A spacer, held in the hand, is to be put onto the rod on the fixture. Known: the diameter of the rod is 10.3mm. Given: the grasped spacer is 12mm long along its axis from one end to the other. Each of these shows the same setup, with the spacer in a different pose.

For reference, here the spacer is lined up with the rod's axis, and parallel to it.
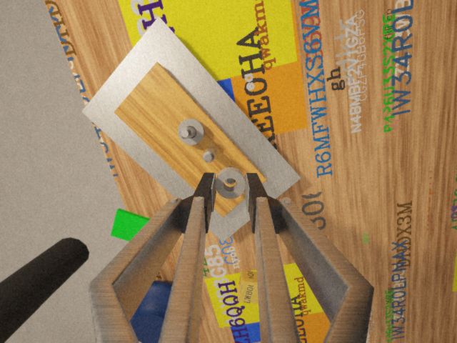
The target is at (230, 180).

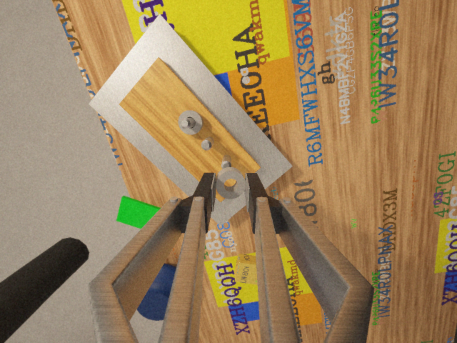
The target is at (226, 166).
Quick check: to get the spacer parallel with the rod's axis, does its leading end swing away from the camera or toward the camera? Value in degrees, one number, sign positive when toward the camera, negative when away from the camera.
-1
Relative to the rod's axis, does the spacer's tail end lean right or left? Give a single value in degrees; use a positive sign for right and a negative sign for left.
6
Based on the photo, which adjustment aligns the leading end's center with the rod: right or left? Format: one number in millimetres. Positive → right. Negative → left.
-3.8
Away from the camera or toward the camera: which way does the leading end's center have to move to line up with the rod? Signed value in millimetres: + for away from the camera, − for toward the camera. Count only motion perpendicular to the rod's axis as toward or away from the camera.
-7.2
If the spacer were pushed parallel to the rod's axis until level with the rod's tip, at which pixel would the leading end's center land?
(229, 173)

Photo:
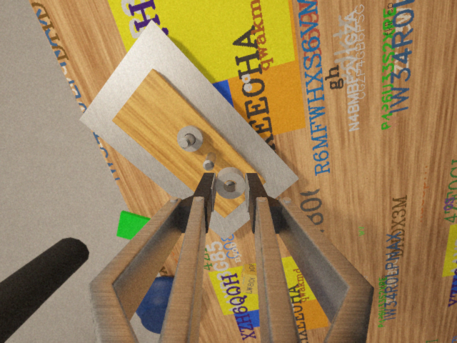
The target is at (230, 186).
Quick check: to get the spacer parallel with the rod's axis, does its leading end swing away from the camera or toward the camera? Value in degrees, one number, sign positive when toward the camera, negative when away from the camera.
-5
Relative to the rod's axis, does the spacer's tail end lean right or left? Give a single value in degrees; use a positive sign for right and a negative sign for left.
1
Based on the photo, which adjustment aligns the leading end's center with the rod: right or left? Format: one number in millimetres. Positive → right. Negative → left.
0.1
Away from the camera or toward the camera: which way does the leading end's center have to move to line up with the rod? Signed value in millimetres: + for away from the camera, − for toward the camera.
8.7
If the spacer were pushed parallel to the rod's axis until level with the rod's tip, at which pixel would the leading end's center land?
(230, 178)

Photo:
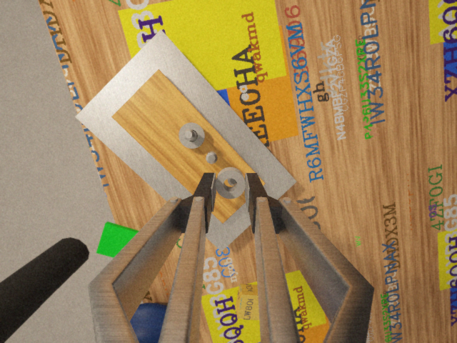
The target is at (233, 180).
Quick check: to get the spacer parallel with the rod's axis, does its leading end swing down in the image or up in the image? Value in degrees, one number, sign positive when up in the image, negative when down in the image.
-6
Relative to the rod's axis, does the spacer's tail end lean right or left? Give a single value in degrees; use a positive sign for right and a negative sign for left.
-5
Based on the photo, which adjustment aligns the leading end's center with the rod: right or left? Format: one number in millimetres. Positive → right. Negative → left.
3.1
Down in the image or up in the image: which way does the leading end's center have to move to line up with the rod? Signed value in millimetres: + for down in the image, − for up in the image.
0.7
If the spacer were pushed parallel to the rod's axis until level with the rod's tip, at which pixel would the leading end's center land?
(230, 180)

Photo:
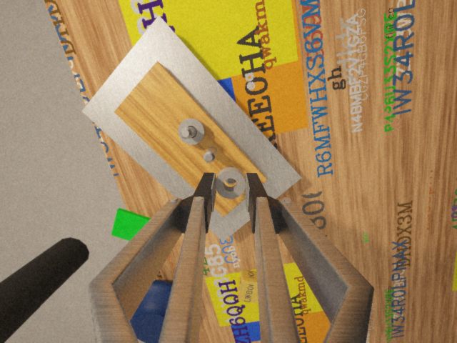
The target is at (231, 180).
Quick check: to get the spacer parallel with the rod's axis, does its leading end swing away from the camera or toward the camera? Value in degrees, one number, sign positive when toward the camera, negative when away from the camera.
0
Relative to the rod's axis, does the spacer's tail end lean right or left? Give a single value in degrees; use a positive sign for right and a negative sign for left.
0
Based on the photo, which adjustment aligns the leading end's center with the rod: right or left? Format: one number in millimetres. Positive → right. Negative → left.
0.6
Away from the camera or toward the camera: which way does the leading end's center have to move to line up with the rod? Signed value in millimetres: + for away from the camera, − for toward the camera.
-0.1
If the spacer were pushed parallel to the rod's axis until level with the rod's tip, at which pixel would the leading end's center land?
(230, 180)

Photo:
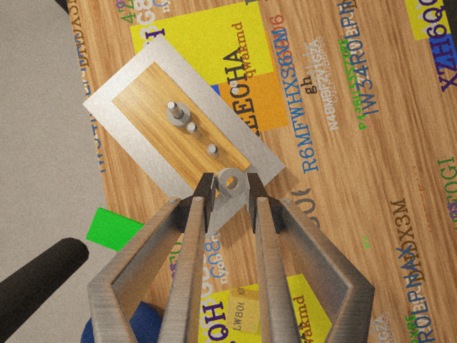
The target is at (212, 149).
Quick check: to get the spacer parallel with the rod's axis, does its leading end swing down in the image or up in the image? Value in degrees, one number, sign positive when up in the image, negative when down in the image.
-4
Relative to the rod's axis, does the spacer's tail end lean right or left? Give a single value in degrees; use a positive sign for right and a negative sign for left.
20
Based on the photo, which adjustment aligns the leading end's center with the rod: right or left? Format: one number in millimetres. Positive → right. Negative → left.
-14.7
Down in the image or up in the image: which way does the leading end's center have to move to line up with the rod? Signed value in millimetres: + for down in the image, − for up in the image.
-30.3
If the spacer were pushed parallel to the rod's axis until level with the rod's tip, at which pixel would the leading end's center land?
(228, 181)

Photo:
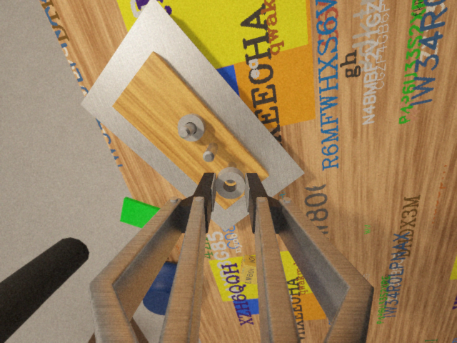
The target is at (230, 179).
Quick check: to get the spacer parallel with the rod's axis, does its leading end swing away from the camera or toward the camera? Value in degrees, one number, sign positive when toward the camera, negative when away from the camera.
0
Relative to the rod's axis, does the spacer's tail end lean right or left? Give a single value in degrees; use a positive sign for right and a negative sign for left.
0
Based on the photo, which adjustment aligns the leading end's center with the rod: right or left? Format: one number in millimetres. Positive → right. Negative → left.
0.0
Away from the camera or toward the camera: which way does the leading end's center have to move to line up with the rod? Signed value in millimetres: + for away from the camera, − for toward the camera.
0.0
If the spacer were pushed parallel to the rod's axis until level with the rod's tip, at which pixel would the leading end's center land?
(230, 179)
